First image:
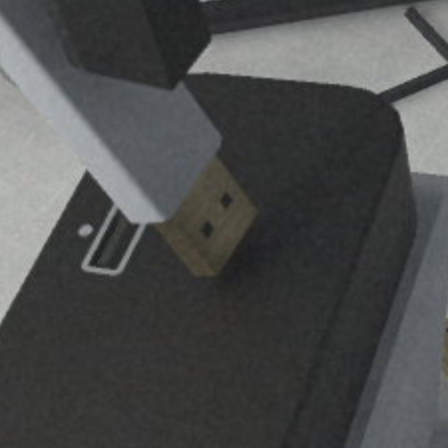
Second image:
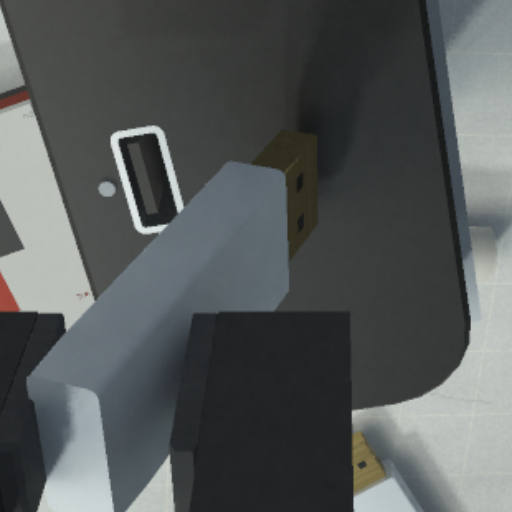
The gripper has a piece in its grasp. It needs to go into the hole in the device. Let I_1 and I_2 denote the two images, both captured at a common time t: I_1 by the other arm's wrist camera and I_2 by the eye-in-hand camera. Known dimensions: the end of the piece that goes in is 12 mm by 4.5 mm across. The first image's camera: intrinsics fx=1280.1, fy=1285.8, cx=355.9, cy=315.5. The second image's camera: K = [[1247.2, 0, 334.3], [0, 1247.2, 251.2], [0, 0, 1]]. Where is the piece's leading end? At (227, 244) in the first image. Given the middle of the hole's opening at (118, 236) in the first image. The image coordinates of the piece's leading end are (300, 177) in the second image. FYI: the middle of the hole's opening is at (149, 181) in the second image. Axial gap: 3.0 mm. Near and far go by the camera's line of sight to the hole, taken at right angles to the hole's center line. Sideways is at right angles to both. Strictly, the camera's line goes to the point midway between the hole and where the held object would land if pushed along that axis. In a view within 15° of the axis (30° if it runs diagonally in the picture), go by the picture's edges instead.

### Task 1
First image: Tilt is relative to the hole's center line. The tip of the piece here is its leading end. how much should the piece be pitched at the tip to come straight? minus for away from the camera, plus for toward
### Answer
-15°

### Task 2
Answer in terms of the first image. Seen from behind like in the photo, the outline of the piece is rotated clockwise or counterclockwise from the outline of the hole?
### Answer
clockwise

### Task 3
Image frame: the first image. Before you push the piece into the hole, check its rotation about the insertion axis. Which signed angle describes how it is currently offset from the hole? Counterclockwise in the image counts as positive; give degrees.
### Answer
-10°

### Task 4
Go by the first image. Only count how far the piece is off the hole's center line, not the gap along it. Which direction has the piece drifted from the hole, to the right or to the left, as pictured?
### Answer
It has drifted to the right.

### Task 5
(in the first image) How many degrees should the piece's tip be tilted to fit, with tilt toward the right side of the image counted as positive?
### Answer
-16°

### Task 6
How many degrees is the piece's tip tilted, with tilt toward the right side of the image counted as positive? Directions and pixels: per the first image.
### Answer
16°

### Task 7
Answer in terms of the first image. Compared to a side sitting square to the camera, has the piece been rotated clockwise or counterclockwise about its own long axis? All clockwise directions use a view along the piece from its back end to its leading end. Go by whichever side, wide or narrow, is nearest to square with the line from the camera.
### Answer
counterclockwise

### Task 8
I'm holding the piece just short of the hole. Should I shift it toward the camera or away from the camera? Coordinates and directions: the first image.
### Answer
I should shift it away from the camera.
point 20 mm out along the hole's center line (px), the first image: (75, 134)
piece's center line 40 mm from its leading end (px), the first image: (48, 14)
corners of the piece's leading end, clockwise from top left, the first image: (236, 213), (259, 212), (218, 277), (195, 276)
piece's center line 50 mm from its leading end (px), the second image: (82, 441)
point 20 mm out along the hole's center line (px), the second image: (128, 266)
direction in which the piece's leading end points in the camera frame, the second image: [0.35, -0.50, 0.79]
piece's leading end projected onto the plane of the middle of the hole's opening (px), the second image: (300, 165)
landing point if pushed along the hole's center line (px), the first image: (232, 258)

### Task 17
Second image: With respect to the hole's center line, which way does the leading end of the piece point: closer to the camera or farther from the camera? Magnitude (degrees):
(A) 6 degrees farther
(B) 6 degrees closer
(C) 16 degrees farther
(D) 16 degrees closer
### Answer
B

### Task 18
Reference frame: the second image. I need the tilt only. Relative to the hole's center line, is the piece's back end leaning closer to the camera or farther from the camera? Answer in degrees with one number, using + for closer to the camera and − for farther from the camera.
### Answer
-6
